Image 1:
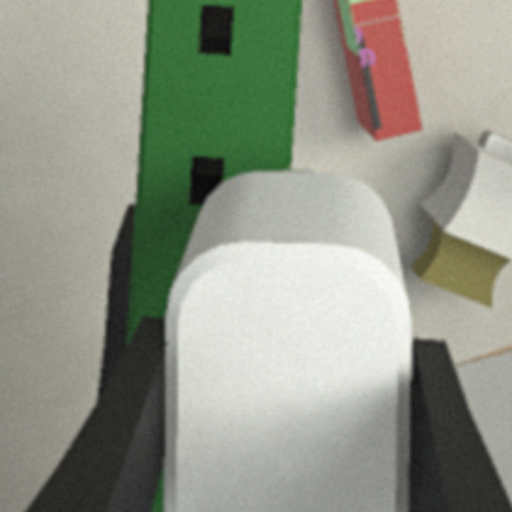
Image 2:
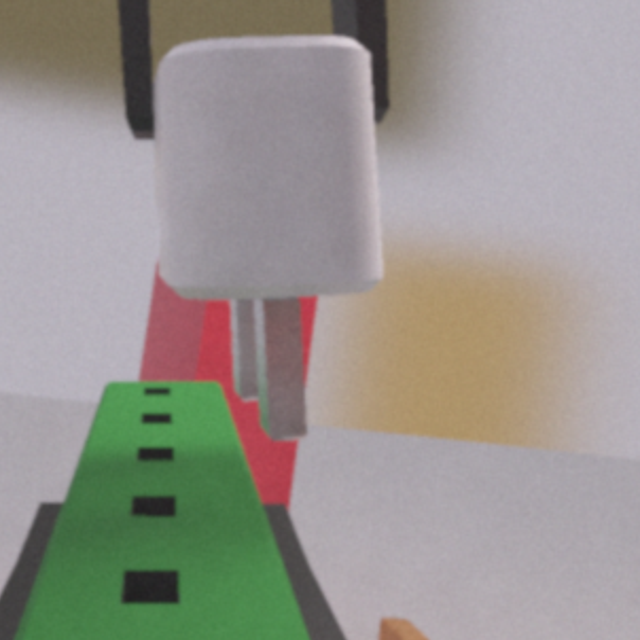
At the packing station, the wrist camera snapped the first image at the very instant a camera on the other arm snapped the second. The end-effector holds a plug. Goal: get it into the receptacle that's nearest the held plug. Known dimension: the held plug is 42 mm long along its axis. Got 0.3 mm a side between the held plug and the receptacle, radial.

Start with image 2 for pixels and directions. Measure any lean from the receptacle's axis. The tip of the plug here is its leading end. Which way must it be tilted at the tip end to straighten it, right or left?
left
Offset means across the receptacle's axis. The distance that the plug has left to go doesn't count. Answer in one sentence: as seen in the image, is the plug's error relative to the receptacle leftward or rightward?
Its error is rightward.
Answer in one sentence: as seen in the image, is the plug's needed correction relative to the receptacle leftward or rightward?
Its needed correction is leftward.
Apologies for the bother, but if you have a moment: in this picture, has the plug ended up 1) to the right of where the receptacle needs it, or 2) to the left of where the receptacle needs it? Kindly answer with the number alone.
1
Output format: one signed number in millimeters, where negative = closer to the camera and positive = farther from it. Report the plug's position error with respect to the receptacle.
2.1
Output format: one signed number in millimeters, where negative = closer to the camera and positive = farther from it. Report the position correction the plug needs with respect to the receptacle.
-2.1
